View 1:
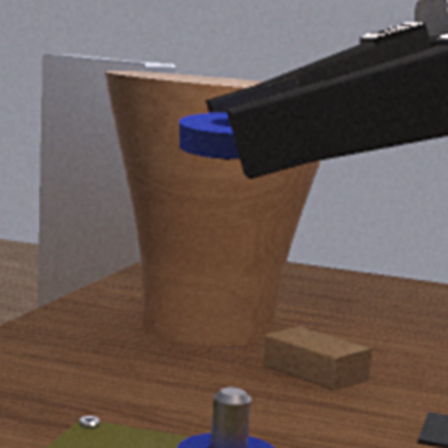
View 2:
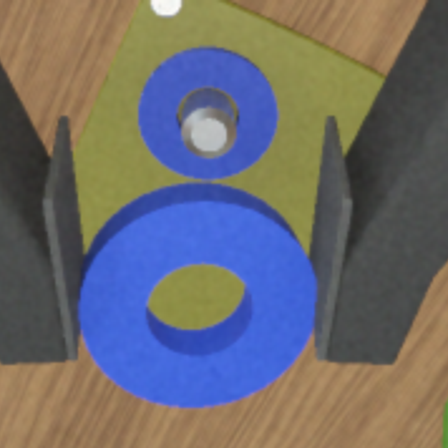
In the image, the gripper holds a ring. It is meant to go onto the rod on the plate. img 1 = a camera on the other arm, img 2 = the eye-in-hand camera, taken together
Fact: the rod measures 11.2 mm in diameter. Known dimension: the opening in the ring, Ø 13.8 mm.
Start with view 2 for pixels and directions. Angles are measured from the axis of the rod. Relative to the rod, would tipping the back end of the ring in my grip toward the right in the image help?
No

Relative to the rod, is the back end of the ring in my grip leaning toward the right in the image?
Yes

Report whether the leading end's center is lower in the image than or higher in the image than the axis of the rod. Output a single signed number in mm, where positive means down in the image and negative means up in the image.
4

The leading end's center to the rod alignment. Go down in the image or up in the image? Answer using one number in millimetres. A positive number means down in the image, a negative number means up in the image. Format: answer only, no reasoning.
-4

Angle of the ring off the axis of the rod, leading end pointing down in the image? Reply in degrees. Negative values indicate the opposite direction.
-4.0

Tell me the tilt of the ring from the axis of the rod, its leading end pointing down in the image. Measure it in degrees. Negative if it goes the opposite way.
-4.0
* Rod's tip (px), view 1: (232, 391)
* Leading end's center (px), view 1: (234, 148)
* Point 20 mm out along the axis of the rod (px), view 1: (238, 326)
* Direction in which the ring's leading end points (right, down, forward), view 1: [-0.04, 0.92, 0.39]
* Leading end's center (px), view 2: (194, 286)
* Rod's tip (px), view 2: (209, 135)
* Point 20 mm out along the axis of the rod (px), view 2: (210, 159)
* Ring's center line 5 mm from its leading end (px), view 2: (198, 303)
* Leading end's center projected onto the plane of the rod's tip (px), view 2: (194, 155)
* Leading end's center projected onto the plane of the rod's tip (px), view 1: (216, 387)

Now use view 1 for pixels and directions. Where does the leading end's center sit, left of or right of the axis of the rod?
Left

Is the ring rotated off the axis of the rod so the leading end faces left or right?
Right

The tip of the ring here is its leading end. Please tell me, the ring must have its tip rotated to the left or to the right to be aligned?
To the left.
